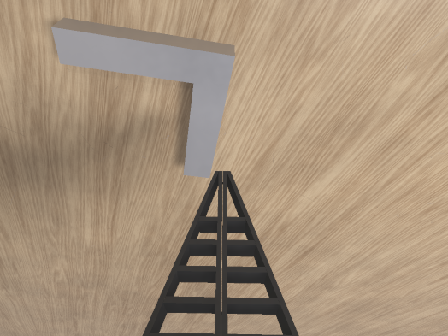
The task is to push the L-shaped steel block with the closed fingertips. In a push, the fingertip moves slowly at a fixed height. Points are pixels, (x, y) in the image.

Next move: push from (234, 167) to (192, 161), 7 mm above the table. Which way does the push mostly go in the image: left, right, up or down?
left

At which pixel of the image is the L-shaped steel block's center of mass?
(177, 94)

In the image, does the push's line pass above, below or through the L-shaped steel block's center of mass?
Below it

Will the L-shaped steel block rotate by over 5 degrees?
Yes
